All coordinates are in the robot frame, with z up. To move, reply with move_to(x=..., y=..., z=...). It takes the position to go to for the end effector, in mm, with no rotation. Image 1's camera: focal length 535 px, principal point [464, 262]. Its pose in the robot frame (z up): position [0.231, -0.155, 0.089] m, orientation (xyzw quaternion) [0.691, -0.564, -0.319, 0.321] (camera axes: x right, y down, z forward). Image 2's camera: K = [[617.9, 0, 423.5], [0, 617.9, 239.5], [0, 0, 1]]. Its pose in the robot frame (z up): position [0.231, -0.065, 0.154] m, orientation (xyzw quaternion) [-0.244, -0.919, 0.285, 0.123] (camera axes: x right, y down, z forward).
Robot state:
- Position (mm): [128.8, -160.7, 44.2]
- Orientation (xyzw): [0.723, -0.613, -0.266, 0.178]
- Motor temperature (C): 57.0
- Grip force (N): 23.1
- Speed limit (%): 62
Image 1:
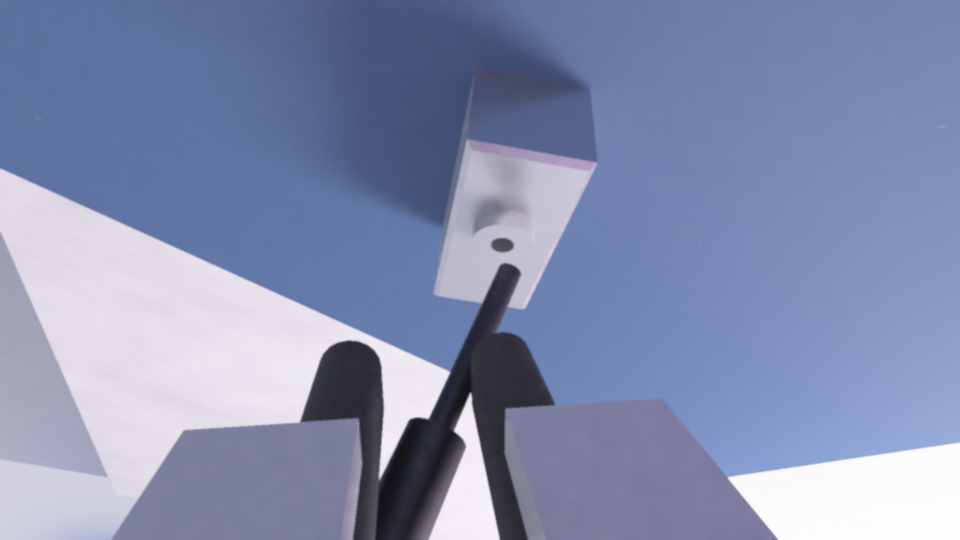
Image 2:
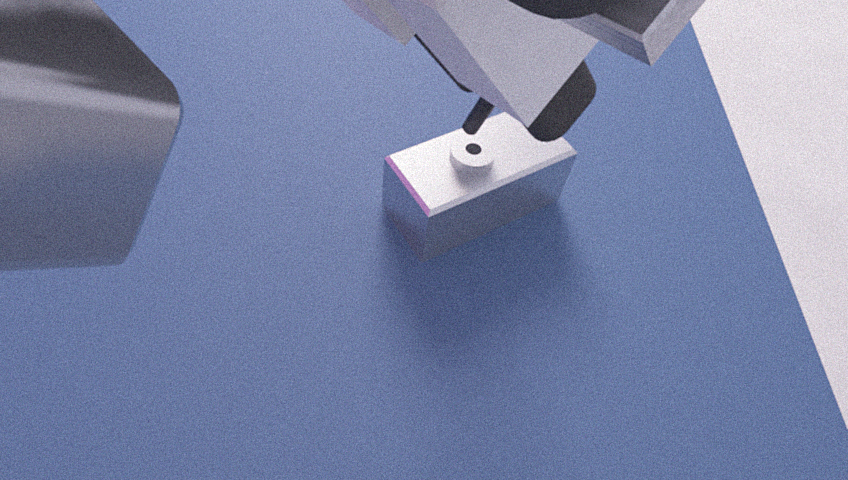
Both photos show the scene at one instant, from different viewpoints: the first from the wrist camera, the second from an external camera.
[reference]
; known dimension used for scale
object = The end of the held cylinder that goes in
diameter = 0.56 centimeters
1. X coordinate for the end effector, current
128.8 mm
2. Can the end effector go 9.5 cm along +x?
move_to(x=223.8, y=-160.7, z=44.2)
